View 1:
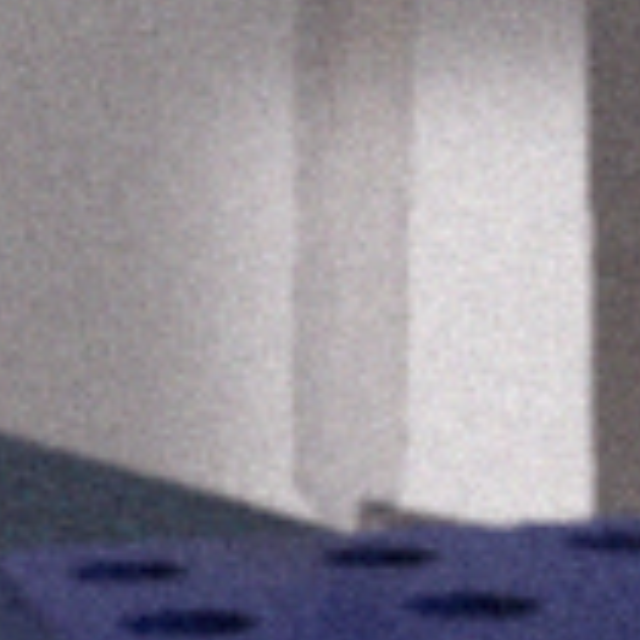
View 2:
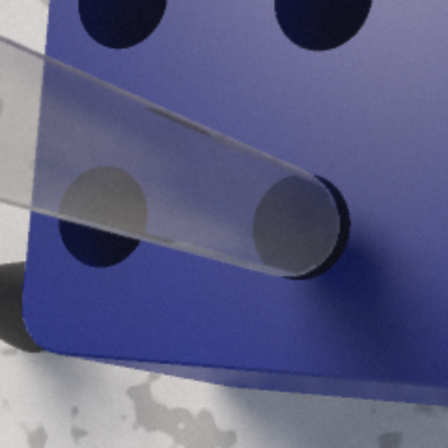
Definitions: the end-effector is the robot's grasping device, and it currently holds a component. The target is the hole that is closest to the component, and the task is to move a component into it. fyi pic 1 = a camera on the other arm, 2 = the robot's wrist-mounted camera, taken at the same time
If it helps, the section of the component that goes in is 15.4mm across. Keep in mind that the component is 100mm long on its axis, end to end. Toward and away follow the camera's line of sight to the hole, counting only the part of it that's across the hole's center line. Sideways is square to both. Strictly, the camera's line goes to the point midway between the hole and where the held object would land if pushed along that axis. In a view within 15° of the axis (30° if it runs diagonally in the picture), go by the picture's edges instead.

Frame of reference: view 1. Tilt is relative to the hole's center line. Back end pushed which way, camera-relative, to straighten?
Toward the camera.
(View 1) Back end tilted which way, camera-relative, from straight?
Away from the camera.
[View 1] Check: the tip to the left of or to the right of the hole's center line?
Left
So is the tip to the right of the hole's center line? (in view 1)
No
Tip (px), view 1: (348, 522)
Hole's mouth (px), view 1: (379, 556)
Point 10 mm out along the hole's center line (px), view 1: (378, 483)
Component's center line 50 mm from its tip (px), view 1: (352, 156)
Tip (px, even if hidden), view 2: (310, 230)
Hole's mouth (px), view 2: (301, 226)
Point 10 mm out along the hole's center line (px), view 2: (270, 211)
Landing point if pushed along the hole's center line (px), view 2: (323, 237)
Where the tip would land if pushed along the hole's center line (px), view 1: (348, 556)
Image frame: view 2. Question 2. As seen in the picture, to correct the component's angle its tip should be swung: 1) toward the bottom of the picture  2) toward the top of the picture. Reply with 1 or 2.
1
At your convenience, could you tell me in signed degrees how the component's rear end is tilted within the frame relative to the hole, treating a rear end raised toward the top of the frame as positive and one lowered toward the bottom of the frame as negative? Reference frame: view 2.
-3°
